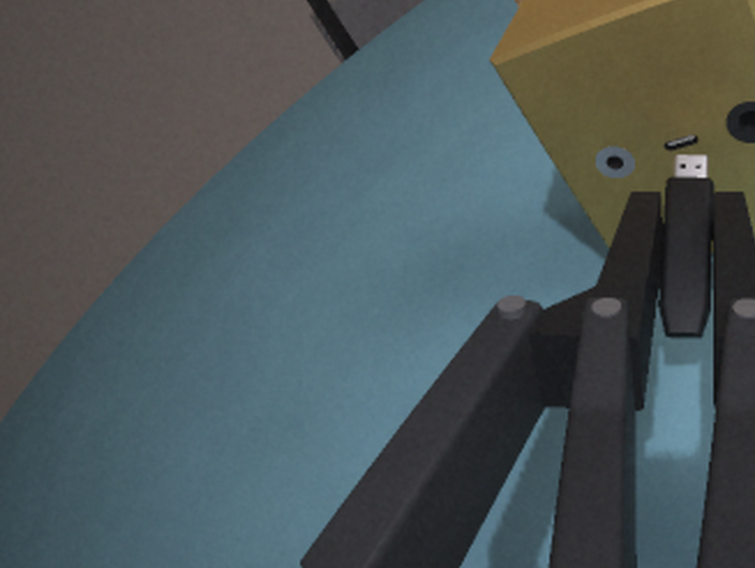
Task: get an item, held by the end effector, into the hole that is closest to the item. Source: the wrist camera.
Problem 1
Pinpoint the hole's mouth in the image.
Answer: (681, 142)
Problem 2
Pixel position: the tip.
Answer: (691, 157)
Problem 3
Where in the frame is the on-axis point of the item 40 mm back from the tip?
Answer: (684, 320)
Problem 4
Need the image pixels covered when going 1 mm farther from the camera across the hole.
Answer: 3.3
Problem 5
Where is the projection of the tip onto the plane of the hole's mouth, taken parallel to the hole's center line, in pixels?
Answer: (691, 143)
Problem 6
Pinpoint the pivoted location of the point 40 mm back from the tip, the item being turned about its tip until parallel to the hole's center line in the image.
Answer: (686, 286)
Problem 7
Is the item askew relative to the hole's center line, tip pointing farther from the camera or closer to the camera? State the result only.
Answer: closer
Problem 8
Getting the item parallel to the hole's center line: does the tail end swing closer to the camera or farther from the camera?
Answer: closer
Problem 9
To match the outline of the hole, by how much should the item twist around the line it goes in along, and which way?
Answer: Anticlockwise, 20°.
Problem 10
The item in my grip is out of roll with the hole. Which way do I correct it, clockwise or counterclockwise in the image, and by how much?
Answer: Counterclockwise, by 20°.
